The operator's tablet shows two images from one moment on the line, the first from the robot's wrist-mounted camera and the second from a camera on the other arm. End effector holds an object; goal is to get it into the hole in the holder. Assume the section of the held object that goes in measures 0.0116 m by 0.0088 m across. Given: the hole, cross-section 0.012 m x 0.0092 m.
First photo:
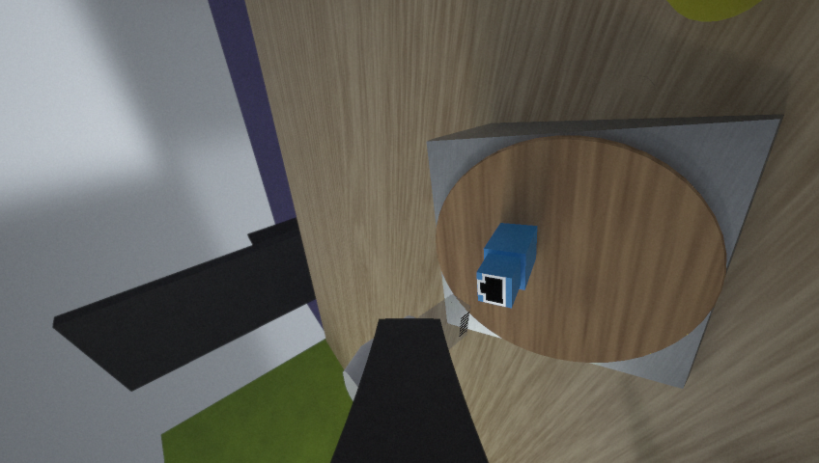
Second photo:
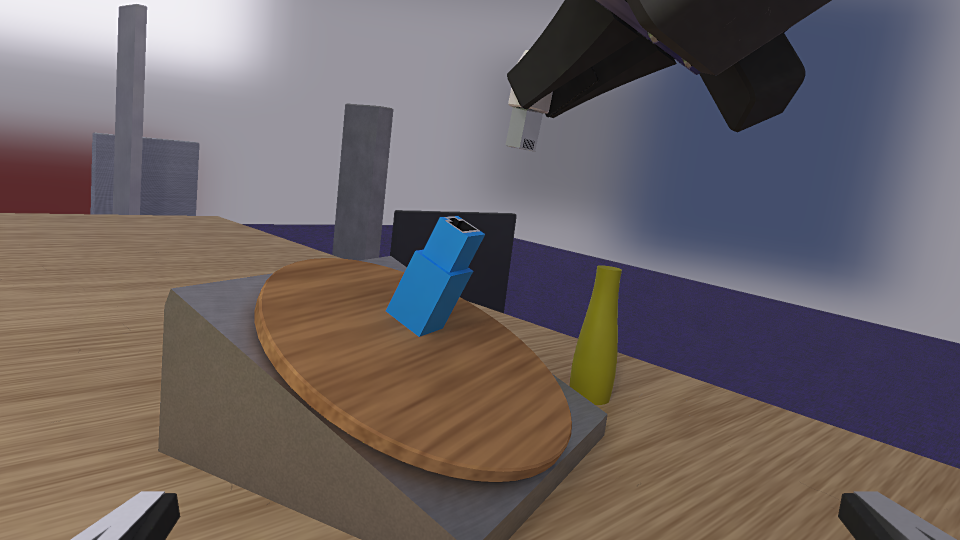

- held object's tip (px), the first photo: (460, 314)
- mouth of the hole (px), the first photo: (494, 290)
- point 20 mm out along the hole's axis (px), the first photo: (477, 323)
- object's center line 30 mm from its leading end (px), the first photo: (376, 377)
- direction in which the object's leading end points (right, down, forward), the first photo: [0.75, -0.34, 0.56]
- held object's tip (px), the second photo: (520, 148)
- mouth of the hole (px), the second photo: (462, 225)
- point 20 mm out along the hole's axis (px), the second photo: (486, 179)
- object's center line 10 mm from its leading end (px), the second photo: (525, 122)
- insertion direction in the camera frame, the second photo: [-0.45, 0.83, 0.32]
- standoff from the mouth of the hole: 33.9 mm
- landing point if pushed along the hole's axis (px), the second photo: (481, 224)
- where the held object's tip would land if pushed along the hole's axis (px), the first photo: (493, 256)

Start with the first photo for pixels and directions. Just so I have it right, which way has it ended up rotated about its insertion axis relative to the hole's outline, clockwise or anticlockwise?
Clockwise

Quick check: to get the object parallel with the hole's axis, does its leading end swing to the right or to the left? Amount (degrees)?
left, 18 degrees

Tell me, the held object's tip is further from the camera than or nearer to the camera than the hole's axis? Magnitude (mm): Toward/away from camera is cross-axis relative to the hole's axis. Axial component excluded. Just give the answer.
nearer, 14.2 mm

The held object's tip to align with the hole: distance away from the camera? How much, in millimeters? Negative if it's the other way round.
14.2

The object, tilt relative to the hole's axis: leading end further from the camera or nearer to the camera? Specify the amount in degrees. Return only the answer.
nearer, 6 degrees

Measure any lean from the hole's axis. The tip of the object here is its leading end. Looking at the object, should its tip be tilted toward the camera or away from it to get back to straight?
away

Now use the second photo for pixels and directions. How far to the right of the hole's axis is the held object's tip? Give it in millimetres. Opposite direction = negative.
6.0

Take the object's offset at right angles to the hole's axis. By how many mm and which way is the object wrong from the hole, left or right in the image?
6.0 mm right

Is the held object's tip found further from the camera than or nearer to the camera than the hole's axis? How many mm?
further, 14.3 mm

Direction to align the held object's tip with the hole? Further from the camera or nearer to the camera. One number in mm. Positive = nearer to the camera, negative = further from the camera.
14.3
